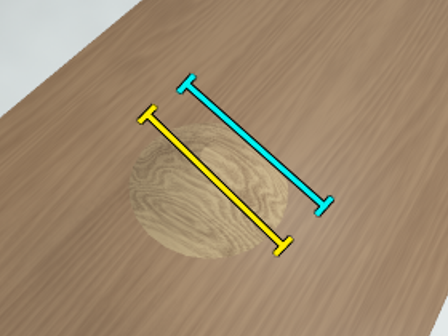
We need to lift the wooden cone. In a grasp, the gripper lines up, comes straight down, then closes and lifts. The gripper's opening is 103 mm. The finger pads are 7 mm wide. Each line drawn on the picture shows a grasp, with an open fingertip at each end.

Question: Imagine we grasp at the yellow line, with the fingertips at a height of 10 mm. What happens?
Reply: It slips out of the fingers as they lift.
